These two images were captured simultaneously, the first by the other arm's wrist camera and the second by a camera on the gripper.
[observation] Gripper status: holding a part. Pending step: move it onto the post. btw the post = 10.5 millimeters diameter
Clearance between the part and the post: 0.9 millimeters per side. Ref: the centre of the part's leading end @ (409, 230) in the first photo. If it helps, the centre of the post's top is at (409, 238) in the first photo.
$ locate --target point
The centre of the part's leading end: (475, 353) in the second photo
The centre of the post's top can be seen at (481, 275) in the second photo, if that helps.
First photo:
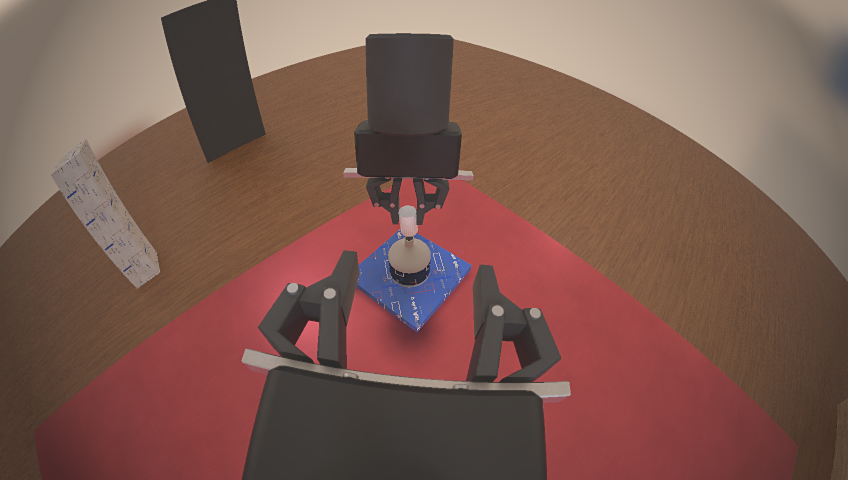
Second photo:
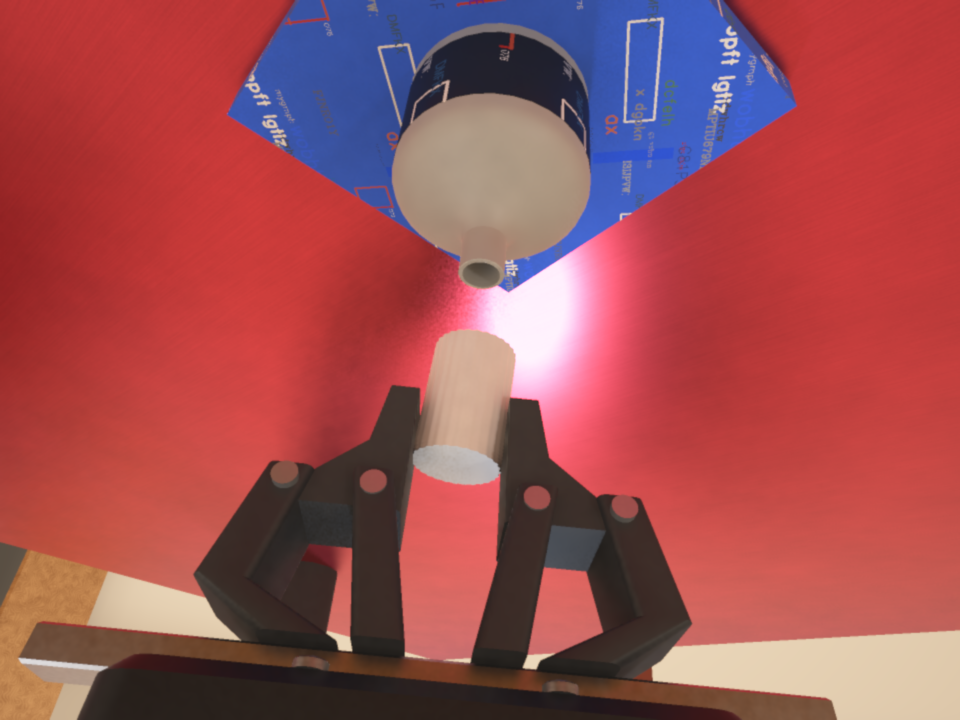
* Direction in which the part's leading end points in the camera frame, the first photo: [0.04, 0.67, 0.74]
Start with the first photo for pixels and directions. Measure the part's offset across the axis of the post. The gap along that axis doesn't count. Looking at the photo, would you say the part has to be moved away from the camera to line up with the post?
Yes
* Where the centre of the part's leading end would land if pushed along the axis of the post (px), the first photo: (409, 241)
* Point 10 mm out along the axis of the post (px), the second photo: (477, 309)
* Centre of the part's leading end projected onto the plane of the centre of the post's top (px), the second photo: (482, 290)
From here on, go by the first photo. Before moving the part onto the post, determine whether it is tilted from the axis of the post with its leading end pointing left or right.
Right
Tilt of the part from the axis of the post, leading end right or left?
Right
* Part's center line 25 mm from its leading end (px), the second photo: (457, 456)
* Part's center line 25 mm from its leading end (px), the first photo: (407, 213)
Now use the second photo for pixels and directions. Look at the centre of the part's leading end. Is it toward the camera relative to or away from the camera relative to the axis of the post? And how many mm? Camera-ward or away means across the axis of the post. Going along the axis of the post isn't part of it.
Away, 5.6 mm
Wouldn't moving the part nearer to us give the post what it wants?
Yes
